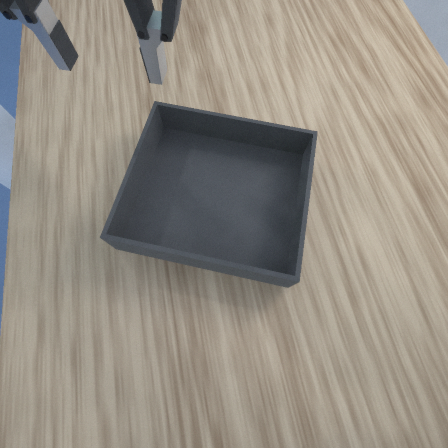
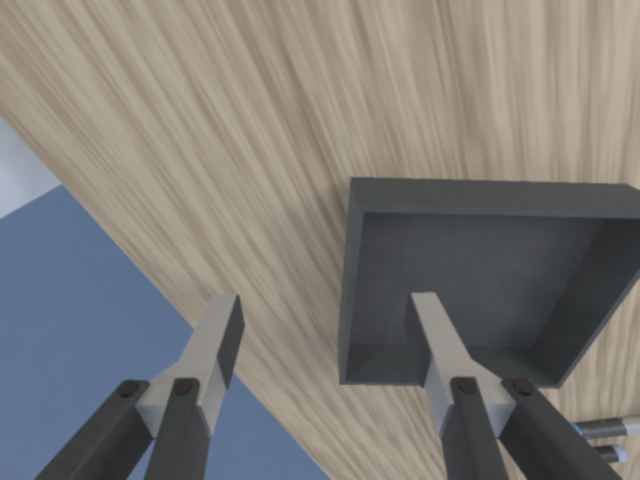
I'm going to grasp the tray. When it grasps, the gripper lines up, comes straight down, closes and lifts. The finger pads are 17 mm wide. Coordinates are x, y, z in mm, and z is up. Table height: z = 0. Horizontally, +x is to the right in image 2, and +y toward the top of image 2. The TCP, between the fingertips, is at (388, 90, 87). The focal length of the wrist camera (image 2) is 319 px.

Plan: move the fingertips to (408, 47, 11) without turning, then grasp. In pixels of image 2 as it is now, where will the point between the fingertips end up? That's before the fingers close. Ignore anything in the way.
(352, 274)

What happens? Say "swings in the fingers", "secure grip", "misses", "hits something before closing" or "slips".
secure grip

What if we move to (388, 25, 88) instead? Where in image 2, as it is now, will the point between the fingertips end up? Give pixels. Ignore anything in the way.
(322, 405)

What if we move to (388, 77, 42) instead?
(322, 266)

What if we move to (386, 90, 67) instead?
(317, 277)

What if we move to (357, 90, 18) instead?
(268, 223)
